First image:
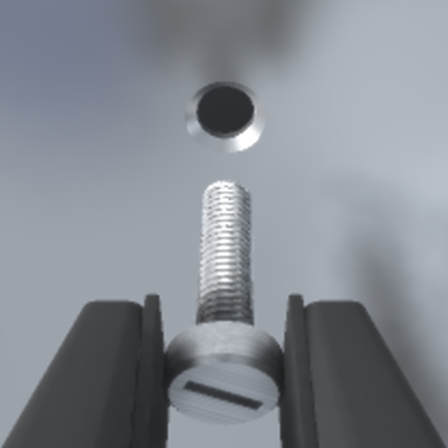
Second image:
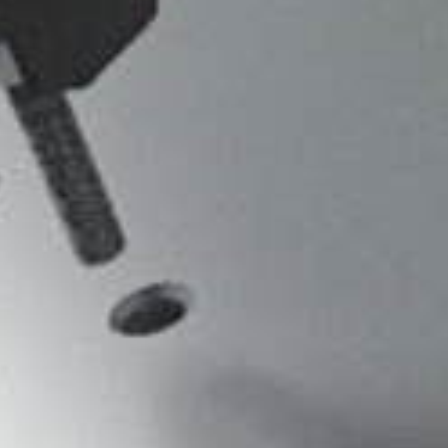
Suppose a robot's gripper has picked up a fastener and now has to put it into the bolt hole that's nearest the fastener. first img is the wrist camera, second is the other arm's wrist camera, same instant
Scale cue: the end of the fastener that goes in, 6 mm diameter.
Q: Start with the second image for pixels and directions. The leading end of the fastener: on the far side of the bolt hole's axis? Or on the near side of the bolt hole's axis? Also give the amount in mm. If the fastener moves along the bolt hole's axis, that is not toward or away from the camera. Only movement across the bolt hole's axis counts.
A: 3.2 mm to the near side
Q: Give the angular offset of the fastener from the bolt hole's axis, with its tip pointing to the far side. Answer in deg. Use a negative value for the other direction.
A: 0
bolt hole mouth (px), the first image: [225, 118]
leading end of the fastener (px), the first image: [227, 198]
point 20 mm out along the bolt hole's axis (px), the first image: [226, 222]
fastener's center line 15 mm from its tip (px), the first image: [225, 290]
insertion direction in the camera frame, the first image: [0.00, -0.75, 0.66]
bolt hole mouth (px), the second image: [151, 309]
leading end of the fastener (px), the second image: [102, 252]
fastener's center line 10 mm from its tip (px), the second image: [69, 174]
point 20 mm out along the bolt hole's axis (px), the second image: [93, 156]
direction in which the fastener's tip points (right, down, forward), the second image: [0.35, 0.86, 0.37]
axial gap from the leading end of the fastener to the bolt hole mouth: 10.6 mm
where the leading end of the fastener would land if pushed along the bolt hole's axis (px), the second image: [133, 332]
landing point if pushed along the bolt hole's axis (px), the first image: [226, 147]
